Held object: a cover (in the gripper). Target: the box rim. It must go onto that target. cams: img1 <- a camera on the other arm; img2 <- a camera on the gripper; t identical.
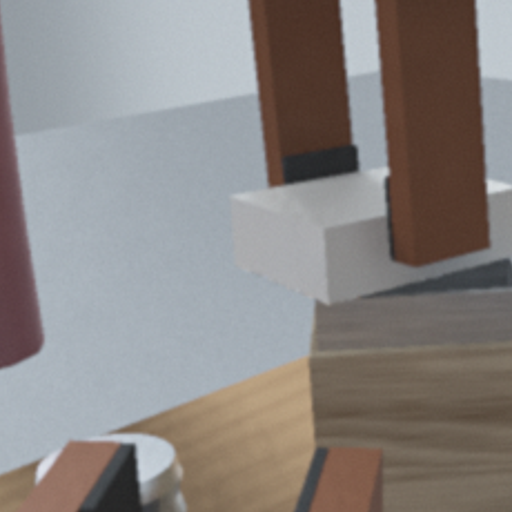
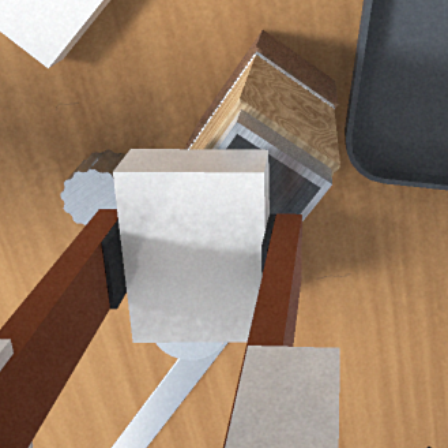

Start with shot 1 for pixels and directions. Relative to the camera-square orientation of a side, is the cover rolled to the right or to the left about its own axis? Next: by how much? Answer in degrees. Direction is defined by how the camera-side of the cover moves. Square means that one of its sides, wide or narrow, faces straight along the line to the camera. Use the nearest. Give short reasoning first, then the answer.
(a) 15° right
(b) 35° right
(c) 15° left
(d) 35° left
Across its leading end, its midline runs from (279, 284) to (466, 239)
Square to the camera, that would run from (262, 265) to (491, 256)
So it's rolled about 35° to the right
So: b

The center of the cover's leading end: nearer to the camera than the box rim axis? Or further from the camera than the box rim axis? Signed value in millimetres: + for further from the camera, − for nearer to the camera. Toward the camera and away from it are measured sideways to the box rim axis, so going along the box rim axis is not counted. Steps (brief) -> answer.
Shot 1: leading end at (378, 261), box rim at (422, 271)
Shot 2: leading end at (205, 232), box rim at (239, 214)
Let g be the gap along the axis, d the offset away from shot 1's camera, and s the offset to the right in shot 1
s ≈ -9.9 mm
In shot 1 it looks 2.8 mm out along the axis: 0.95 g + 0.3 d + 0.01 s = 2.8
In shot 2 it looks -8.5 mm across the axis (right is positive): -0.93 d + 0.38 s = -8.5
Solving: g = 1.4 mm, d = 5.1 mm
So: +5.1

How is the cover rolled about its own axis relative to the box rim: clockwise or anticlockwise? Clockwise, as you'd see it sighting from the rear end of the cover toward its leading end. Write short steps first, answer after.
Across its leading end, its midline runs from (279, 284) to (466, 239)
Matched to the box rim, that would run from (262, 265) to (491, 256)
So it's rolled about 35° anticlockwise
So: anticlockwise

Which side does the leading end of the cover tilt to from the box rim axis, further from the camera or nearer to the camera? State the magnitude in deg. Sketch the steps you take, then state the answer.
If it were straight, the cover would be seen about 73° from end-on
It's seen about 73° from end-on
Its rear end leans 73 - 73 = 0°
So: 0°
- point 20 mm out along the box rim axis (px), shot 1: (419, 184)
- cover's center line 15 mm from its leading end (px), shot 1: (375, 196)
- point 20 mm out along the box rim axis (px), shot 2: (231, 251)
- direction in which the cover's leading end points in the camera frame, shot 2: [-0.04, -0.35, 0.93]
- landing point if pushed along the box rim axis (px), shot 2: (206, 229)
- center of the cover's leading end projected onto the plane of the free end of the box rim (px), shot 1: (378, 266)

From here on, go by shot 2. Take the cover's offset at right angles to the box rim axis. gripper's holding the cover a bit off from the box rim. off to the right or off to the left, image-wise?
to the left
